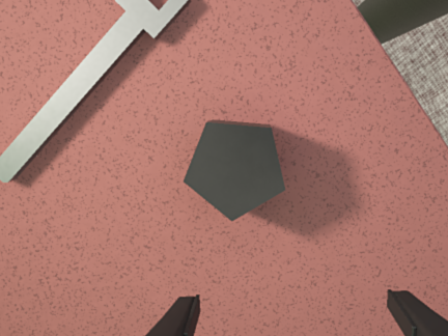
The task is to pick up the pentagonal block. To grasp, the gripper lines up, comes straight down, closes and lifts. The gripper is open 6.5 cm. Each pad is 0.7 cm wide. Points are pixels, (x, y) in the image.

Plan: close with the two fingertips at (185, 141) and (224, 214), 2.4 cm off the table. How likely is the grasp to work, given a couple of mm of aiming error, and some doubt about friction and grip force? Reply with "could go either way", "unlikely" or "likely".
unlikely
